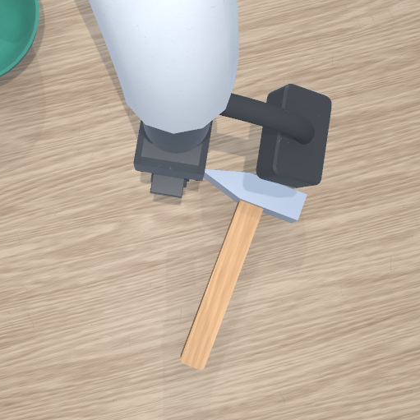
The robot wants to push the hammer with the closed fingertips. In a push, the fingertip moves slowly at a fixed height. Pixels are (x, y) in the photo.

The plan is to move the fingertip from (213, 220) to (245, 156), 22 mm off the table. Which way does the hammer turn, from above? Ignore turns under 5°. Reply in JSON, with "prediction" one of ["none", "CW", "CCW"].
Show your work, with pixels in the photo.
In the photo, it goes mostly up.
The center of mass is at (255, 202).
The push's line passes left of the center of mass.
Pushing up, left of the center of mass, turns it clockwise.
Answer: {"prediction": "CW"}
